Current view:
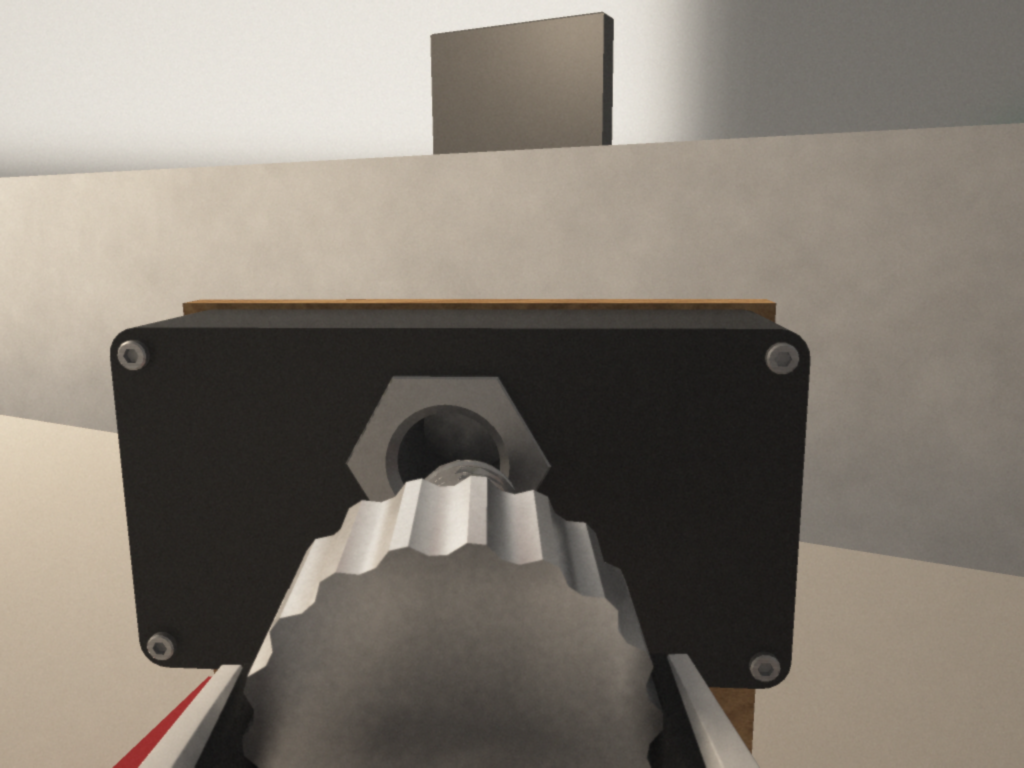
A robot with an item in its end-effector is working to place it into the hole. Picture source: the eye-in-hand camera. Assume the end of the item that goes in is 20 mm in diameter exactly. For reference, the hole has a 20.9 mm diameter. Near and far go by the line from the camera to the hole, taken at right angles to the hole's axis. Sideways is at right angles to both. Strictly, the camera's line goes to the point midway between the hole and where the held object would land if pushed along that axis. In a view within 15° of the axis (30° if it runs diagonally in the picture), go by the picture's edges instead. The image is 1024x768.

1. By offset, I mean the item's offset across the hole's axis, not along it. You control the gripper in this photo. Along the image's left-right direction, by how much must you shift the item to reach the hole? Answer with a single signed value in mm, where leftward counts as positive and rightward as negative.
+7.0 mm
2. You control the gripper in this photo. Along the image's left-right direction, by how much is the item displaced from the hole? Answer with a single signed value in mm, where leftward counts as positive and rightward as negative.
-7.0 mm
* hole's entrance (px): [447, 465]
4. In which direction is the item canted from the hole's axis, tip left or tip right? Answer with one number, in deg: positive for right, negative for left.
-7
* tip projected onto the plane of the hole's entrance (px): [473, 491]
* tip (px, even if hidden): [467, 506]
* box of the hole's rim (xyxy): [395, 415, 498, 515]
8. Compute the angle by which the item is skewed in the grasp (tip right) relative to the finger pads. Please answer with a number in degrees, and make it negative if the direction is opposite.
0
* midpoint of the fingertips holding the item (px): [457, 699]
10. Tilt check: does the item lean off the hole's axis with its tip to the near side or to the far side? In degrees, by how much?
near side, 2 degrees
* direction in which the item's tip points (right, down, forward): [-0.03, -0.27, 0.96]
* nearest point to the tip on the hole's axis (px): [439, 479]
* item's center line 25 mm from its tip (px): [463, 571]
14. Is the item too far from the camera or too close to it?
Too far from the camera, by 2.5 mm.
